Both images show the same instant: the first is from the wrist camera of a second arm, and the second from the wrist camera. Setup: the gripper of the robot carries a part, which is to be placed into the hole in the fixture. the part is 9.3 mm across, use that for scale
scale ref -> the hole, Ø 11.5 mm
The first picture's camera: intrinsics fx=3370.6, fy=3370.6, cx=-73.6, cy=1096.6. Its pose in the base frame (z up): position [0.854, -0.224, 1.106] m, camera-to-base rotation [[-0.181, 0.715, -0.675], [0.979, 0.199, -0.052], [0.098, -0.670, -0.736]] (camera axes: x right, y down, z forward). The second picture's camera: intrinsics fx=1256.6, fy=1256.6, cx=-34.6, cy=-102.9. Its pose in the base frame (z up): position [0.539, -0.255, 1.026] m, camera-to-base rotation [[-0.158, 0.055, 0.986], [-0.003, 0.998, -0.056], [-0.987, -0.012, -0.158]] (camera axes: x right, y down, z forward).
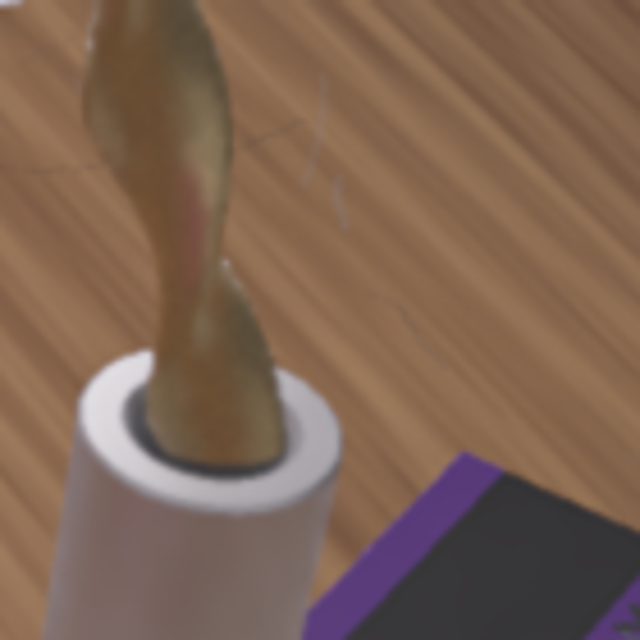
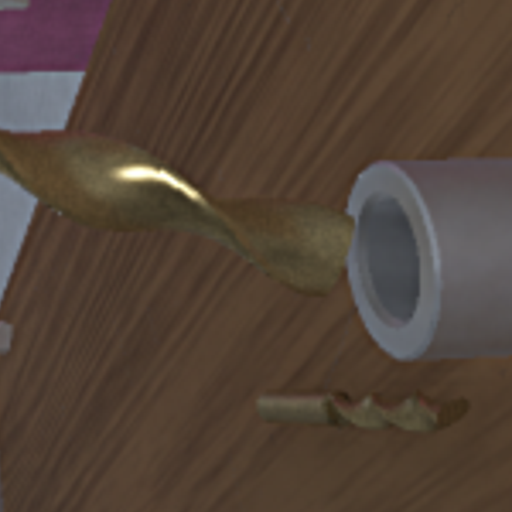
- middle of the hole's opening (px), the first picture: (211, 424)
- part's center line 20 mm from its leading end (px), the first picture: (173, 198)
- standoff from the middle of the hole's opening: 2.5 mm
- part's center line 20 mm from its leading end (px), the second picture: (154, 199)
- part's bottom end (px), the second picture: (337, 257)
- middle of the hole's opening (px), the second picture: (386, 259)
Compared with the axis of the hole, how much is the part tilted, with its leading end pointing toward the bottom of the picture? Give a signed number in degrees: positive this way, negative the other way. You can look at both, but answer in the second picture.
18
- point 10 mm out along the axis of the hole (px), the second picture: (290, 262)
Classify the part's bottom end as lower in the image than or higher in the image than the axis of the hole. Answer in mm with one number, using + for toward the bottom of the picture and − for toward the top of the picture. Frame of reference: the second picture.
-0.4
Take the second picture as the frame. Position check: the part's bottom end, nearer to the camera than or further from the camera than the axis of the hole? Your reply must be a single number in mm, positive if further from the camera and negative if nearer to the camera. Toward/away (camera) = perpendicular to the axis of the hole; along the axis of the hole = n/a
5.7
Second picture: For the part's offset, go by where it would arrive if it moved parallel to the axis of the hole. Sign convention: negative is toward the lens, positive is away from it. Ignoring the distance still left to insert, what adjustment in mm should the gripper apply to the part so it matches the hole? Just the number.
-5.7
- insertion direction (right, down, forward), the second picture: [0.99, 0.01, 0.16]
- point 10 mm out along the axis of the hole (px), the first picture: (235, 304)
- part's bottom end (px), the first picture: (221, 444)
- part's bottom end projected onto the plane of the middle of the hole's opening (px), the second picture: (360, 256)
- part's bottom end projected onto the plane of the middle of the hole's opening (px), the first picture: (215, 473)
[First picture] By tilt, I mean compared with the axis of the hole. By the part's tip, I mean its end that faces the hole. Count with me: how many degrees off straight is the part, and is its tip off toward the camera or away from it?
4 degrees, away from the camera.
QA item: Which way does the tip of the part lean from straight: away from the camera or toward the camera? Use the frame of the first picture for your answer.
The tip leans 4° away from the camera.
